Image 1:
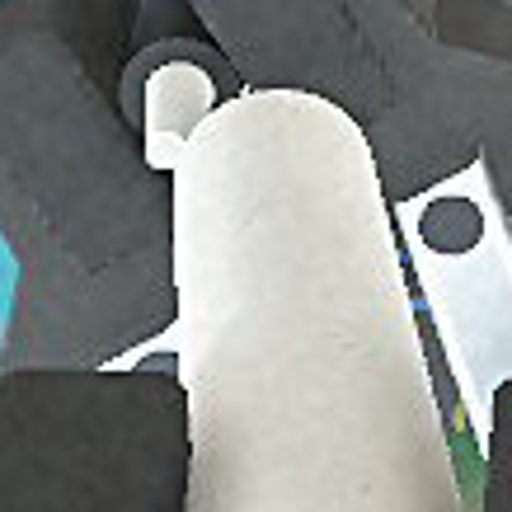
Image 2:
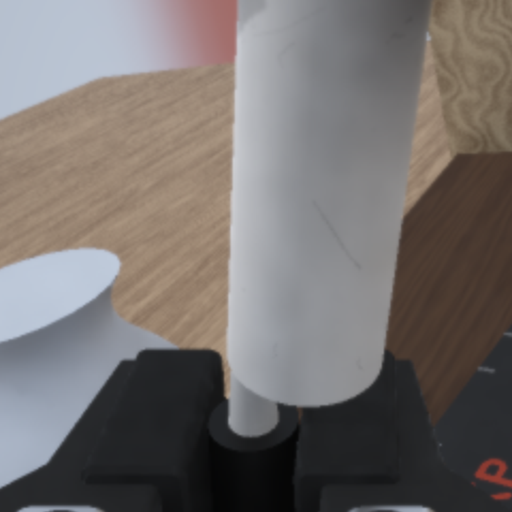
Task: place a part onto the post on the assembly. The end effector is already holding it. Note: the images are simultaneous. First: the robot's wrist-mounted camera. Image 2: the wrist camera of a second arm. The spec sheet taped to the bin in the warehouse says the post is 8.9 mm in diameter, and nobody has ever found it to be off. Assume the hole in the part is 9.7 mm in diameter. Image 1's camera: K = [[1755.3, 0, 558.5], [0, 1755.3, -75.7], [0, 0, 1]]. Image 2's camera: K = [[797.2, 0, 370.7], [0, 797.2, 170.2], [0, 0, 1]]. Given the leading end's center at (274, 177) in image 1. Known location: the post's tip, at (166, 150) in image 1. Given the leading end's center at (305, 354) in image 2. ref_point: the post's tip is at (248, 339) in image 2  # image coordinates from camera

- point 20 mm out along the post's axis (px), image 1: (123, 324)
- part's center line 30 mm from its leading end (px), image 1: (317, 473)
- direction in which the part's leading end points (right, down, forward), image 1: [-0.22, -0.33, 0.92]
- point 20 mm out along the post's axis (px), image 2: (232, 117)
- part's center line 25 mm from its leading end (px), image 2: (331, 52)
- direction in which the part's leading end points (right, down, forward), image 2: [-0.10, 0.89, 0.44]
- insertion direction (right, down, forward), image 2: [0.00, 0.92, 0.39]
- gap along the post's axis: 2 mm
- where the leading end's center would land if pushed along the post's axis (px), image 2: (306, 372)
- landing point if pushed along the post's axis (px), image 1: (275, 165)

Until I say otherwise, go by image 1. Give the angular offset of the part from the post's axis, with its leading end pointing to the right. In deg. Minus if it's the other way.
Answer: -7

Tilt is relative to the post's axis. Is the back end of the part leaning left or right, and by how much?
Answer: Right, 7°
